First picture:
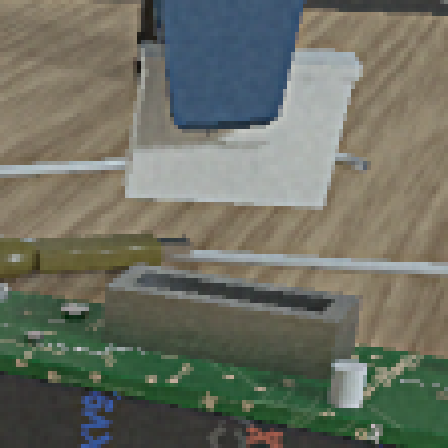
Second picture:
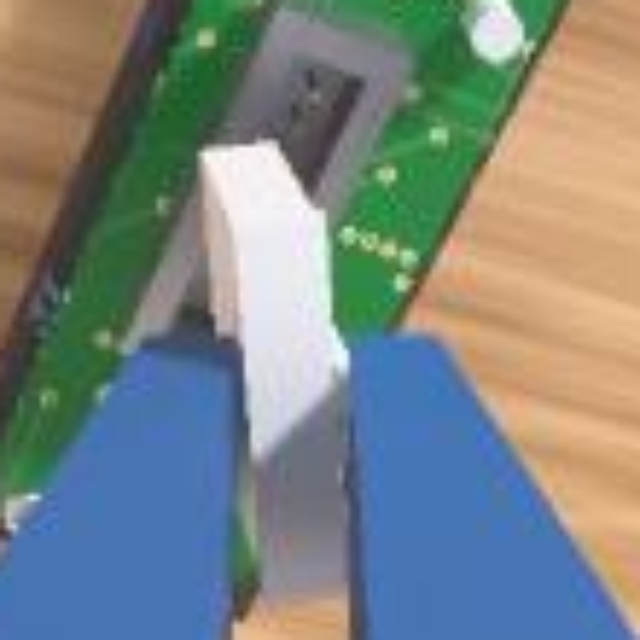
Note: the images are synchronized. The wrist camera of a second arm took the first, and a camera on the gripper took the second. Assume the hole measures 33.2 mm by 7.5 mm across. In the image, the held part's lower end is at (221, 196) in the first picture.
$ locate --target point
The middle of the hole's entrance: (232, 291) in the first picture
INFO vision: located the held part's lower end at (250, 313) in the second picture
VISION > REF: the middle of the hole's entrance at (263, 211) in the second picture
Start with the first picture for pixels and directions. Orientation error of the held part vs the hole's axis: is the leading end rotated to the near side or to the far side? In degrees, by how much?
6.3° to the far side
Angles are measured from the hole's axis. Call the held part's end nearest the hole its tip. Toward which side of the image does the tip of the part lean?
Left
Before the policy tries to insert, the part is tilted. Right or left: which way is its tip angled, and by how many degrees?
Left, 4.7 degrees
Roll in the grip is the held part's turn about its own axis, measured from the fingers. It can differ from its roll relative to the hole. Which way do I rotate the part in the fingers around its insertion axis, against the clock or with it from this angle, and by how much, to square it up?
With the clock, 3.8°
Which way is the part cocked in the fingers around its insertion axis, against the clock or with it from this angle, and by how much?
Against the clock, 3.8°
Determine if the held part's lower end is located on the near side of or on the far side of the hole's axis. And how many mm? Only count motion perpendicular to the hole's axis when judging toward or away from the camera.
1.4 mm to the far side
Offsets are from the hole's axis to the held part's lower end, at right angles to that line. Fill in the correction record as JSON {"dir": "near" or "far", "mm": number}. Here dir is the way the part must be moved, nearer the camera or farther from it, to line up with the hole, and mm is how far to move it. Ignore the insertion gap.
{"dir": "near", "mm": 1.4}
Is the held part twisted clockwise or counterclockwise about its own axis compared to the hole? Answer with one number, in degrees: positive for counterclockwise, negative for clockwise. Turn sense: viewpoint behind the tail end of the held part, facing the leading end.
+27.6
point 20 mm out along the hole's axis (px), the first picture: (245, 174)
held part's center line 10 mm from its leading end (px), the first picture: (233, 137)
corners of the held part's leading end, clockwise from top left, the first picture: (122, 183), (315, 193), (322, 209), (126, 199)
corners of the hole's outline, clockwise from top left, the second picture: (297, 51), (368, 80), (231, 361), (164, 336)
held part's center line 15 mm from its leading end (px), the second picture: (276, 379)
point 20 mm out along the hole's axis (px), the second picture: (271, 299)
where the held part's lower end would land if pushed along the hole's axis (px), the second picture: (245, 242)
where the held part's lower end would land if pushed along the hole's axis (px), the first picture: (211, 287)
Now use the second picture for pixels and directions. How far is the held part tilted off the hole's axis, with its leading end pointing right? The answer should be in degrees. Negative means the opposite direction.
-7.1
